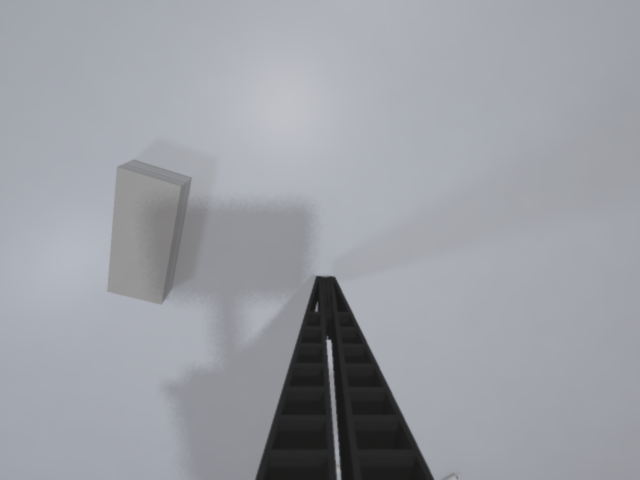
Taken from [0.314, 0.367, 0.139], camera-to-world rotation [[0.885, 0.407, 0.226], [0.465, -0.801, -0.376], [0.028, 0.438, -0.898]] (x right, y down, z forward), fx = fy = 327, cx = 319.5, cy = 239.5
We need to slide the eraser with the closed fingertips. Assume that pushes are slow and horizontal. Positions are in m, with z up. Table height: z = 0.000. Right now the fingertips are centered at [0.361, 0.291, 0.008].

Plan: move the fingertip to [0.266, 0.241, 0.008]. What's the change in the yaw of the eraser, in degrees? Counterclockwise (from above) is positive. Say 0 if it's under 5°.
-41

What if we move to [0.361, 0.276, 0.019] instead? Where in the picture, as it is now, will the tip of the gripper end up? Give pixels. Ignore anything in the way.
[311, 323]

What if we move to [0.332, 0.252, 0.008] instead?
[239, 322]

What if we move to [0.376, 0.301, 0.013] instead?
[363, 288]
